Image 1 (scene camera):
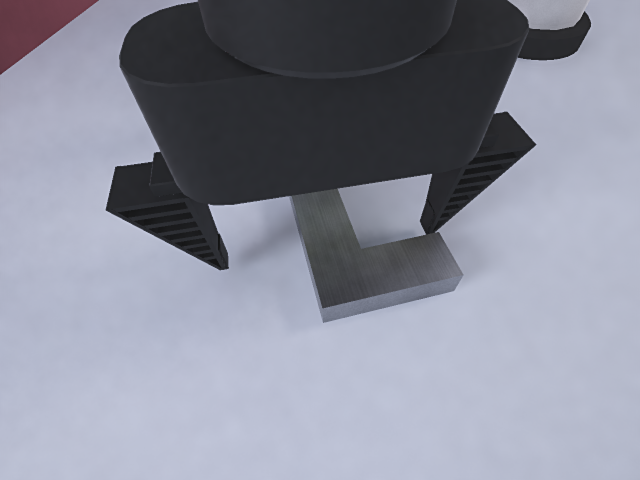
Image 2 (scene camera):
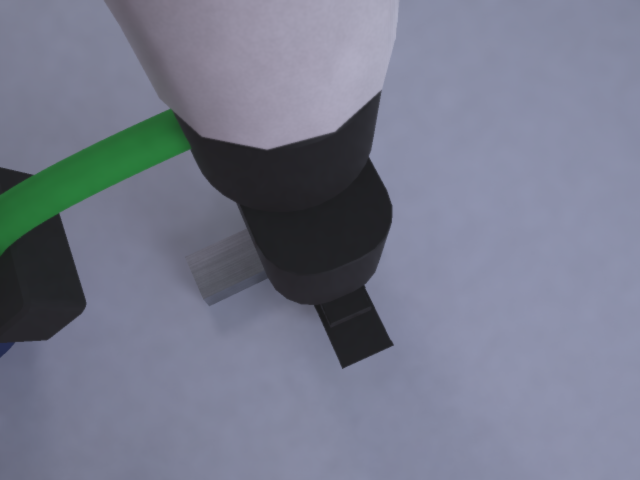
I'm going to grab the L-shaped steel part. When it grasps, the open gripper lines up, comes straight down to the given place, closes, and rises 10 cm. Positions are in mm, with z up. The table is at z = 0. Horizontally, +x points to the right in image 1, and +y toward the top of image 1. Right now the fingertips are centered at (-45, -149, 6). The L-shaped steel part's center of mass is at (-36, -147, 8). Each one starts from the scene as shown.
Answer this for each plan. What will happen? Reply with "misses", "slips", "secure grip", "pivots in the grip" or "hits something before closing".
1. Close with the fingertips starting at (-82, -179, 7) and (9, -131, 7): secure grip
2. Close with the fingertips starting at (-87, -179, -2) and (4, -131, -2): hits something before closing
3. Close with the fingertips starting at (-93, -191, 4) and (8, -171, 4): hits something before closing
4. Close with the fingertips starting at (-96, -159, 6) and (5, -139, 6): secure grip
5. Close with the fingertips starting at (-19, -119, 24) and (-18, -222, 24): misses
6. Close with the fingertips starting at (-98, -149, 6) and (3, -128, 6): secure grip
